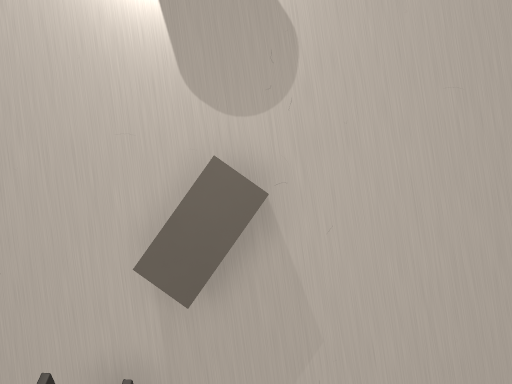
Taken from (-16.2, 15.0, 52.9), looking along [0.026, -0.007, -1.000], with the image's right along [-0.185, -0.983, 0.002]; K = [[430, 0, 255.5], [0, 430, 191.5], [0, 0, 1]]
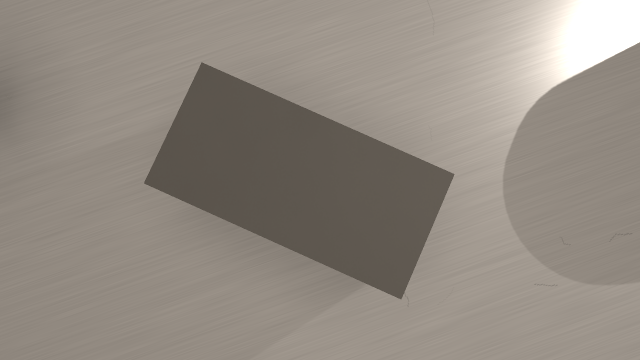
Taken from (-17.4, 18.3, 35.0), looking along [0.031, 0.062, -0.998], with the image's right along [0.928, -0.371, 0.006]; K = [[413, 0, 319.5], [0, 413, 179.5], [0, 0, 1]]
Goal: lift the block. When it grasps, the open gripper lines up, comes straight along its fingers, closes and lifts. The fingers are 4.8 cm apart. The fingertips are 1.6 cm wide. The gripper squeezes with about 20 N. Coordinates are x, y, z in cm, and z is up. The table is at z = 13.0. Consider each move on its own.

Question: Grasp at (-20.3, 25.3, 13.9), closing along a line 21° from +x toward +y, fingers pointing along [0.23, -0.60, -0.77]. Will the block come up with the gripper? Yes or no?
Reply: No

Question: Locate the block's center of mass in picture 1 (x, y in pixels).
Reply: (205, 229)

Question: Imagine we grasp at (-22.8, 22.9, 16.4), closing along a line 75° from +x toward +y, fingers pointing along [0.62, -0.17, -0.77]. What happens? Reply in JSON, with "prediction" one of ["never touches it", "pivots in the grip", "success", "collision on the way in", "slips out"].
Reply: {"prediction": "slips out"}
